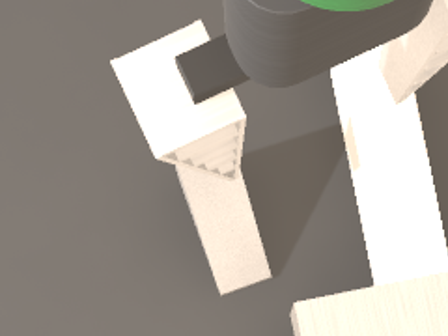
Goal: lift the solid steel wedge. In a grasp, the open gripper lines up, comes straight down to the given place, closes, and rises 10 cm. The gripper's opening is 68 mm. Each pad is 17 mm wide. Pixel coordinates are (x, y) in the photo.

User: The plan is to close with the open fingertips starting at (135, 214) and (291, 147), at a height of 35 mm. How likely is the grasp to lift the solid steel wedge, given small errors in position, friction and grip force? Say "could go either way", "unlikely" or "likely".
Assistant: could go either way
